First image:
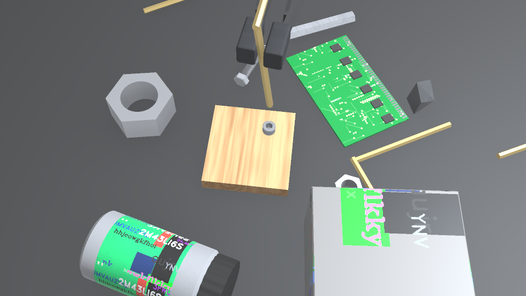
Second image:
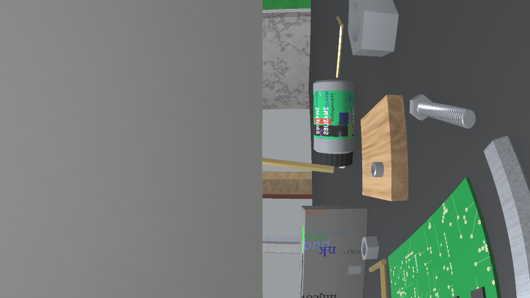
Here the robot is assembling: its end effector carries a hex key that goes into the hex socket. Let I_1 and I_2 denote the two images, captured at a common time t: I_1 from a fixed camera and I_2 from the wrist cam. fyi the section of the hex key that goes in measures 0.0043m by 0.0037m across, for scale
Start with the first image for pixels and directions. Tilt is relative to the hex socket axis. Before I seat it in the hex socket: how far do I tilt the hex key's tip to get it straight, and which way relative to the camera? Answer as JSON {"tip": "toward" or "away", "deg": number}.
{"tip": "toward", "deg": 2}

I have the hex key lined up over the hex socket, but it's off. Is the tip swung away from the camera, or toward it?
Away from the camera.

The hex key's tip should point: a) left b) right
a
